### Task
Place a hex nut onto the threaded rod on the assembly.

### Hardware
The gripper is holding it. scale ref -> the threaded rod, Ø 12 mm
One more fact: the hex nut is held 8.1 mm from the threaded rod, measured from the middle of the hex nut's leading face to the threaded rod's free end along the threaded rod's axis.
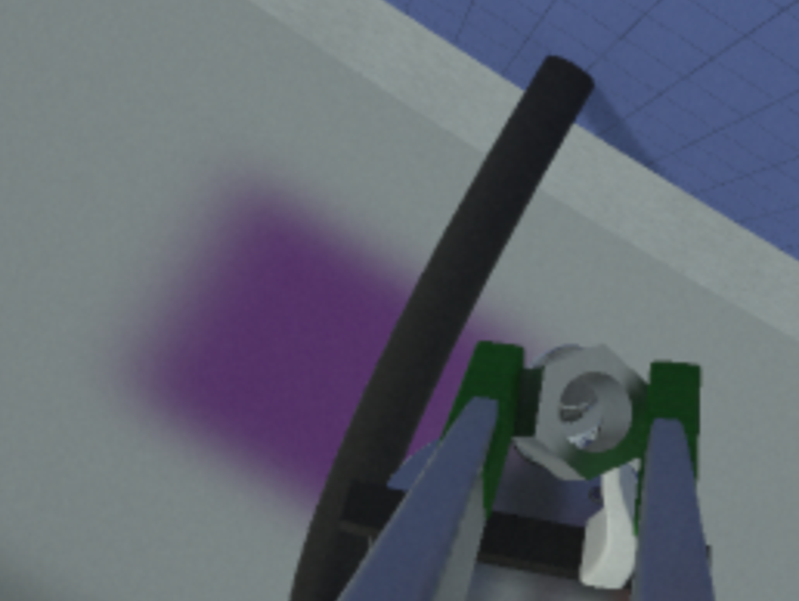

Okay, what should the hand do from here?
Swing the hex nut's tail end 21° to the left and 4° toward the top of the picture, pivoting on its leading end. Move the hex nut 0.9 mm to the right and 7.9 mm toward the top of the picture. Then slide it straight on.

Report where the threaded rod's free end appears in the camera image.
(571, 376)

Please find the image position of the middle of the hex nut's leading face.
(568, 413)

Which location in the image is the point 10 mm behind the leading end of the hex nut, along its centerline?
(595, 411)

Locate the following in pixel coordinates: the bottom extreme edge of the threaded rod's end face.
(570, 408)

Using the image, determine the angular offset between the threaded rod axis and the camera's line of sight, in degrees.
11

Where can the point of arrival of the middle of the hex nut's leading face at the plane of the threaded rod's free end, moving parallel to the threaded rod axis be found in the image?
(564, 419)

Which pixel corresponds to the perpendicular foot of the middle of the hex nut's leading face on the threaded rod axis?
(575, 368)
